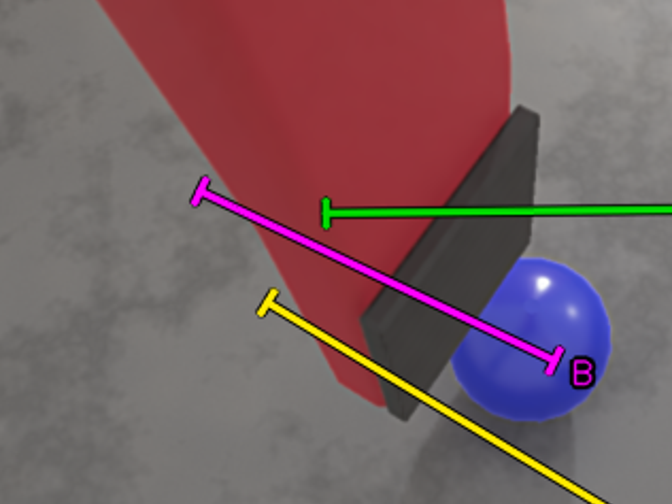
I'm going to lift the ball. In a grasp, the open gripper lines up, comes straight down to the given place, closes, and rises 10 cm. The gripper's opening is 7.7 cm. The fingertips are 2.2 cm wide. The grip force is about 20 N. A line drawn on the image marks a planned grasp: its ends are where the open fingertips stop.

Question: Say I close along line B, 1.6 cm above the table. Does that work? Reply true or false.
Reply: false
